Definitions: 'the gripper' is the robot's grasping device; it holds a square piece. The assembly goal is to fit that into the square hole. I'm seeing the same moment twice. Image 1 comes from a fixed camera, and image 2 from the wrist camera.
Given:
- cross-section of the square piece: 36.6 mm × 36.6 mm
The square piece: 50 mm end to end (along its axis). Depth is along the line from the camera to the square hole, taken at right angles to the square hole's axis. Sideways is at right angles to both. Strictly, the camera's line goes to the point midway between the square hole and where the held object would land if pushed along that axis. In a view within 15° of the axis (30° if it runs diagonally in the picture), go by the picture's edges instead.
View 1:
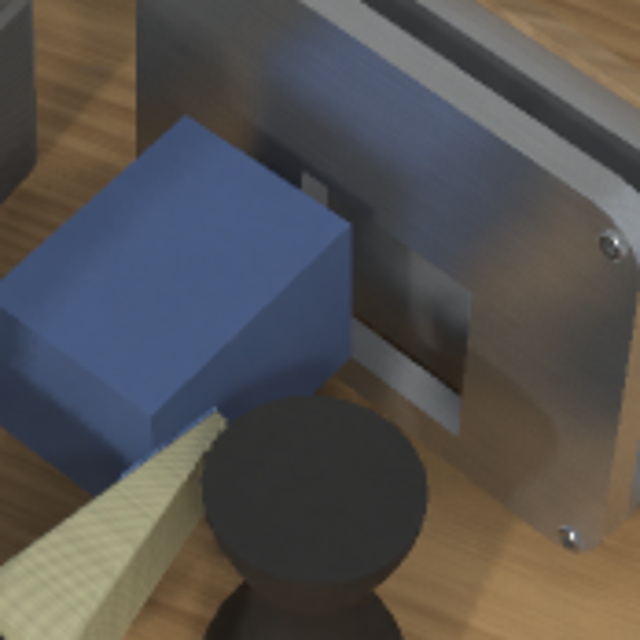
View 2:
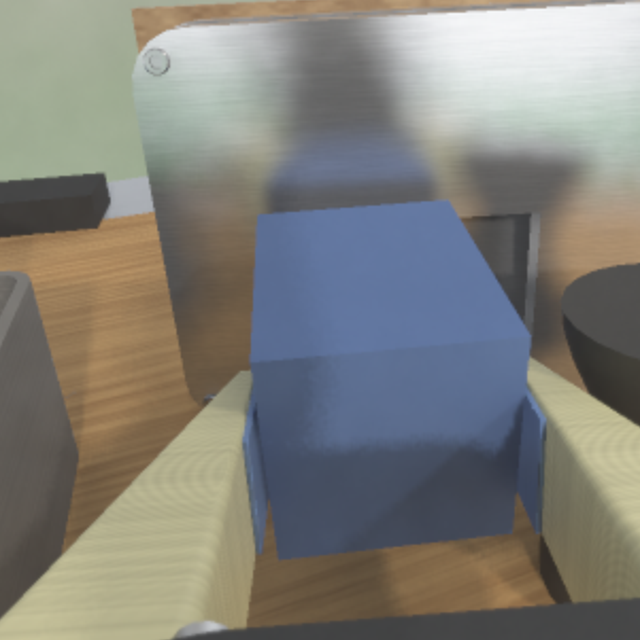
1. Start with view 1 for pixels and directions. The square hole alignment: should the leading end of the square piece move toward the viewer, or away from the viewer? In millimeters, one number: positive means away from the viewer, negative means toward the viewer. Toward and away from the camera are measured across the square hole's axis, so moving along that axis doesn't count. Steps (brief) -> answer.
View 1: leading end at (268, 236), square hole at (380, 304)
View 2: leading end at (357, 291), square hole at (448, 300)
Let g be the gap along the axis, d the offset away from view 1's camera, and s the offset downward in view 1
s ≈ -20.8 mm
In view 1 it looks 7.7 mm out along the axis: 0.86 g + 0.5 d + 0.01 s = 7.7
In view 2 it looks -16.4 mm across the axis (right is positive): -0.74 d + 0.67 s = -16.4
Solving: g = 7.3 mm, d = 3.3 mm
So: -3.3

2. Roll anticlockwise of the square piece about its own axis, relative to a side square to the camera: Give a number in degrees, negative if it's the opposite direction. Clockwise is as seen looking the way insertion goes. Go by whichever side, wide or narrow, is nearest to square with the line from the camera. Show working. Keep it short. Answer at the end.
Across its leading end, its midline runs from (189, 183) to (350, 292)
Square to the camera, that would run from (196, 157) to (341, 316)
So it's rolled about 28° anticlockwise
So: 28

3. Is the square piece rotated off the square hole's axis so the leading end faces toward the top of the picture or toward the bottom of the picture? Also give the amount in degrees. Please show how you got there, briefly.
Leading end at (268, 236)
50 mm back along its center line: (72, 421)
If it were straight, that would be at (60, 401)
The difference has a component of 22.7 px toward the bottom of the picture
At about 6.16 px/mm, that's 22.7 / 6.16 = 3.7 mm
Its tail end leans asin(3.7 / 50) = 4° that way, so its leading end points toward the top of the picture
So: Up, 4°
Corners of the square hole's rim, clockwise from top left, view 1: (302, 170), (472, 293), (457, 437), (295, 314)
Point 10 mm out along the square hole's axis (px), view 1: (341, 336)
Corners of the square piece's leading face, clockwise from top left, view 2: (257, 214), (448, 199), (444, 357), (276, 373)
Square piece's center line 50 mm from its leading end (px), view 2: (394, 457)
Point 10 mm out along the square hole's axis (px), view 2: (456, 322)
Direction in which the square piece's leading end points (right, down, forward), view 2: [-0.11, -0.49, 0.87]
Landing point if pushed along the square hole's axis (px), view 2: (356, 276)
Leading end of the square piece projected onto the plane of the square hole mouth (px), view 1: (297, 214)

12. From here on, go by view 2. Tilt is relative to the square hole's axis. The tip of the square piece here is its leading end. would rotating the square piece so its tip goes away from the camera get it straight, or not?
yes

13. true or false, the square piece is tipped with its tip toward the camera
true

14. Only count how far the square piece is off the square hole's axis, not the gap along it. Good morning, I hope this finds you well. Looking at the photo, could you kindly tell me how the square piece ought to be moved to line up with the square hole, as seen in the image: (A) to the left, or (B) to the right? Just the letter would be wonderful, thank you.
B

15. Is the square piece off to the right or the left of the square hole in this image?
The left
